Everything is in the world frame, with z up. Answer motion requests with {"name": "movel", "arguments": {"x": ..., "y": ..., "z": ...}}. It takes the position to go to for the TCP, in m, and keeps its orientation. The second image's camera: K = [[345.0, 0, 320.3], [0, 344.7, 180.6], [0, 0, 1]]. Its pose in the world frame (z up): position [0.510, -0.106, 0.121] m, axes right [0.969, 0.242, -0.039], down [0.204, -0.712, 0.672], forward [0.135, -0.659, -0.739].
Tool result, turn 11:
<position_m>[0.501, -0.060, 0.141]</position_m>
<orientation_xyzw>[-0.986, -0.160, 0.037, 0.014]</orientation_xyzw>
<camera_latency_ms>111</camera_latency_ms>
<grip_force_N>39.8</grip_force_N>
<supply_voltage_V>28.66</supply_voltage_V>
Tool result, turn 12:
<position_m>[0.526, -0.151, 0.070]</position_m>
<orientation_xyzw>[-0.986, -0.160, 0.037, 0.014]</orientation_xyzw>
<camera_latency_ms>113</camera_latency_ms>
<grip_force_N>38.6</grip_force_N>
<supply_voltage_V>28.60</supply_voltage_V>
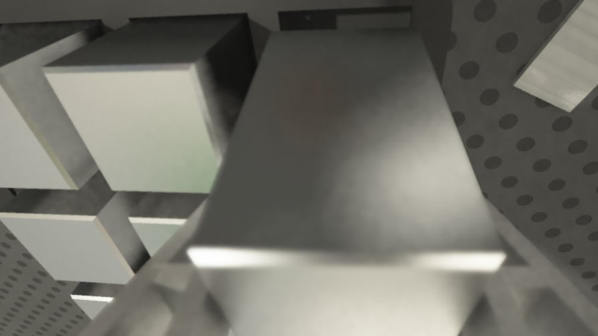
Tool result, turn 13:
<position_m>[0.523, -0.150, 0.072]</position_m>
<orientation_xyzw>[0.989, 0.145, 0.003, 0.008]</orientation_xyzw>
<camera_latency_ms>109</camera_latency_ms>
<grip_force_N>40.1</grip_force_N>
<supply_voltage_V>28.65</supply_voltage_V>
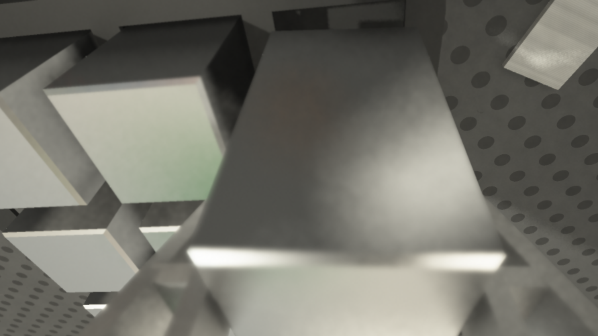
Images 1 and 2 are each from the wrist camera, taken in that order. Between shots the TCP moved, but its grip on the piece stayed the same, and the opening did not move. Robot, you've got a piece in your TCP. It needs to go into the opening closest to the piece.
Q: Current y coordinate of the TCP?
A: -0.150 m

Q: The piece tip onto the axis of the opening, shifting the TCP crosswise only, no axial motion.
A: {"name": "movel", "arguments": {"x": 0.523, "y": -0.150, "z": 0.072}}

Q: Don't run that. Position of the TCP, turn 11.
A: [0.501, -0.060, 0.141]
